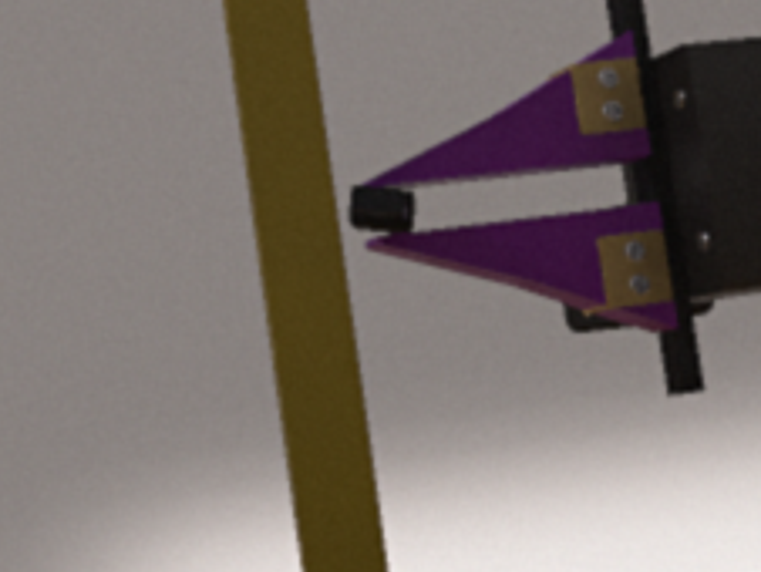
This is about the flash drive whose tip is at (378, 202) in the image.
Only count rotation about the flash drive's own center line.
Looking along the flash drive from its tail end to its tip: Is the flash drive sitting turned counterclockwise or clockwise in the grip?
counterclockwise
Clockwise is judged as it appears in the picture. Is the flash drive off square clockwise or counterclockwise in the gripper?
clockwise
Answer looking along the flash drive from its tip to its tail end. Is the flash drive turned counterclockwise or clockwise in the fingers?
clockwise
